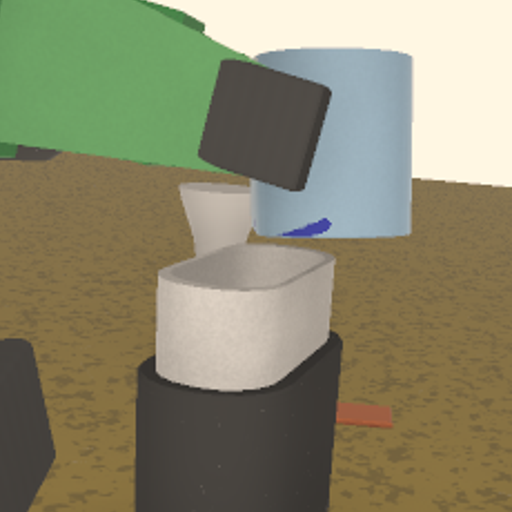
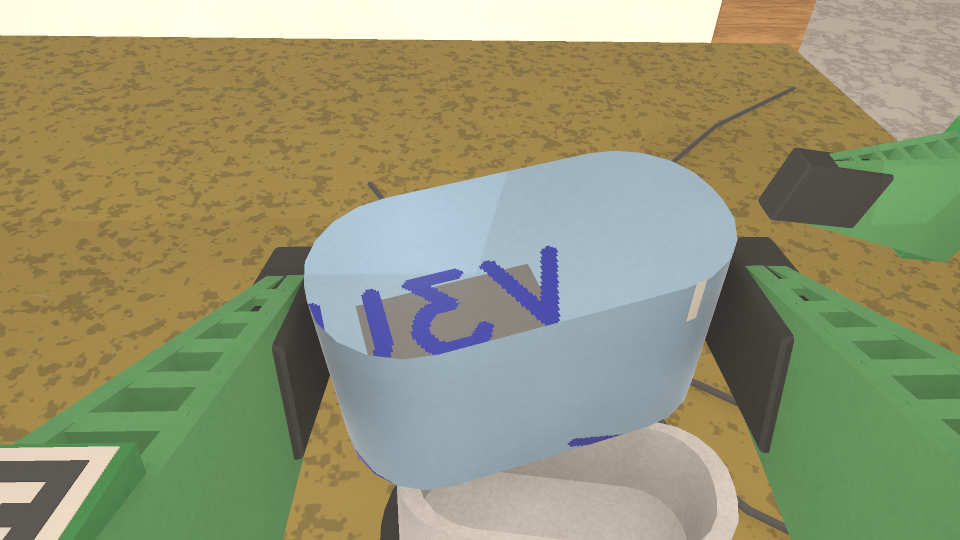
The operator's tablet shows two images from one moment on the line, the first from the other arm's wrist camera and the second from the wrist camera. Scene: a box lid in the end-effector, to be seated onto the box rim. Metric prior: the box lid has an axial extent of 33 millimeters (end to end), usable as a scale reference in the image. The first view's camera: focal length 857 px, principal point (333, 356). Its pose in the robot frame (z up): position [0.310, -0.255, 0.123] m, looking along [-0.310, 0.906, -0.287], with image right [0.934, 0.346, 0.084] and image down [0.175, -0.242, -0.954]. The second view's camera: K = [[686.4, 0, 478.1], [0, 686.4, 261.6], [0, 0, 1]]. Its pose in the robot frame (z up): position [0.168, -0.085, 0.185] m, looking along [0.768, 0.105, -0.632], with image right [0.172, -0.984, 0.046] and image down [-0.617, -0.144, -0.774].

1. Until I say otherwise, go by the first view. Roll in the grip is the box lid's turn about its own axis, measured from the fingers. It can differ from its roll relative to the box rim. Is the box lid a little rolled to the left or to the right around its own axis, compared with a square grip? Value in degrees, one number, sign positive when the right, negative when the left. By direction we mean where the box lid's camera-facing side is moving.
17
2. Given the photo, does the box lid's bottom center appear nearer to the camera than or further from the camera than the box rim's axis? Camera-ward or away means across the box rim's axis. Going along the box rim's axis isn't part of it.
further
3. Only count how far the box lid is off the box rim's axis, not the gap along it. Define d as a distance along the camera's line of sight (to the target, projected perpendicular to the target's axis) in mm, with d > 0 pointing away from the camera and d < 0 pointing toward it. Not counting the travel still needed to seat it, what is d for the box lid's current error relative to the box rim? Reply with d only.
4.3
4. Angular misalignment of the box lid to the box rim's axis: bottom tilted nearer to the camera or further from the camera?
nearer
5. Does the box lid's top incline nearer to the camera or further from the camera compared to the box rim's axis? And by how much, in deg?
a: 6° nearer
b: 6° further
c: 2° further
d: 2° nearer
b
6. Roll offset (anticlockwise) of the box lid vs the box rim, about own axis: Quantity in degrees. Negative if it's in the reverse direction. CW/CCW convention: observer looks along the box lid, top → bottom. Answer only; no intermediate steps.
23
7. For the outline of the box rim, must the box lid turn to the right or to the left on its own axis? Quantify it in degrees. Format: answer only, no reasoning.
left, 23°
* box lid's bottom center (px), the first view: (324, 229)
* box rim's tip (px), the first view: (253, 263)
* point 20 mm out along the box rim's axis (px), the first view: (259, 167)
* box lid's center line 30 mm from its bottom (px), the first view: (323, 84)
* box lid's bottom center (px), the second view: (520, 379)
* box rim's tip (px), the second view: (565, 474)
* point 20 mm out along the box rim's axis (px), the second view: (582, 394)
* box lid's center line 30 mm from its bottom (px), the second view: (523, 254)
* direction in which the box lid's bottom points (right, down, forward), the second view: [0.03, 0.71, 0.71]
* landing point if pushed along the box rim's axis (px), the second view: (516, 408)
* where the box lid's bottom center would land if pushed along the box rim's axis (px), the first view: (321, 265)
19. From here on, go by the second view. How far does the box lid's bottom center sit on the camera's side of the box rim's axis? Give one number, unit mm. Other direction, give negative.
-11.4
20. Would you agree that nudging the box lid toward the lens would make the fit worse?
No
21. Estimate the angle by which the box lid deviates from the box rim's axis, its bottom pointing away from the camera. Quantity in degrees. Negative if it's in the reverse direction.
7
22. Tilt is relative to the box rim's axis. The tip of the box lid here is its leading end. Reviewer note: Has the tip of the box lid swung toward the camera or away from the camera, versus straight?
The tip has swung 7° away from the camera.
